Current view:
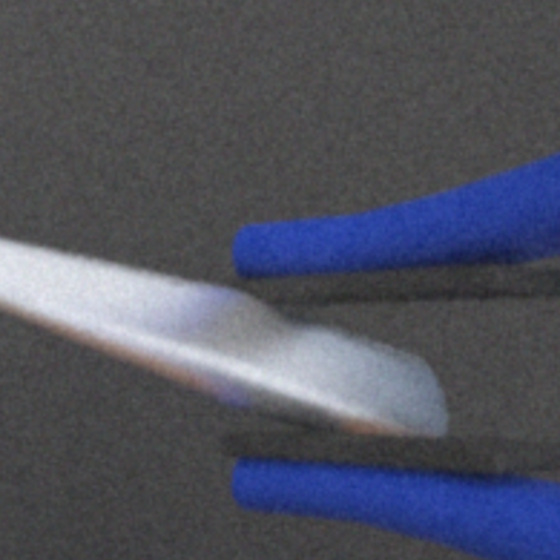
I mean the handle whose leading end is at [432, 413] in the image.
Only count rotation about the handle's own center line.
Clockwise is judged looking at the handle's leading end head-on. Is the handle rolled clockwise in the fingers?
Yes
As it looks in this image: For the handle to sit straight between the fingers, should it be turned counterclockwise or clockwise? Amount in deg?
18° clockwise
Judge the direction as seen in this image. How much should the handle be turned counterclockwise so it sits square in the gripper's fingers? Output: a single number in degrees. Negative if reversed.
-18
